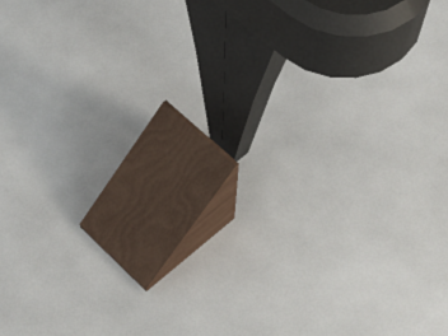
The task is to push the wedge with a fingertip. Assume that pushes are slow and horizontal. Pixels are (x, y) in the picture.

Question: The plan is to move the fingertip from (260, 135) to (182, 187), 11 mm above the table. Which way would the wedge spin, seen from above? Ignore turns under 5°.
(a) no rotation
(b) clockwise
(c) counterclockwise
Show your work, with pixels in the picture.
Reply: In the picture, it goes mostly left.
The center of mass is at (169, 194). Projected to the push's height, it's at (170, 199).
The push's line passes through the center of mass.
Pushing left, through the center of mass, slides it with almost no turn.
Answer: a
